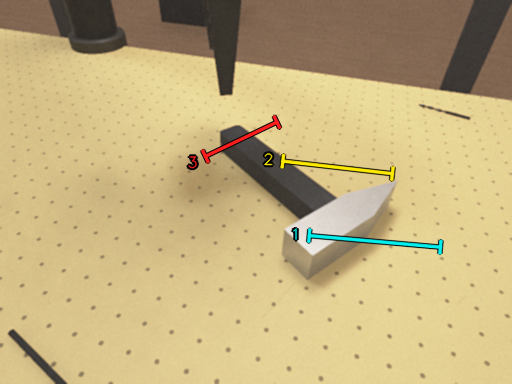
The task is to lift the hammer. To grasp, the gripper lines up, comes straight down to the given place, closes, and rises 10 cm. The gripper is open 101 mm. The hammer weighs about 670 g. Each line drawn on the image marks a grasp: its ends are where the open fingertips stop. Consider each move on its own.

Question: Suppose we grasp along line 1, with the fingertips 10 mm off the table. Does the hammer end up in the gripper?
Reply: No

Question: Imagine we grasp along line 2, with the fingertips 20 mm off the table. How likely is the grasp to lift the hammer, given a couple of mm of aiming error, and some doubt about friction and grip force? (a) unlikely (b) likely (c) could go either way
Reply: a
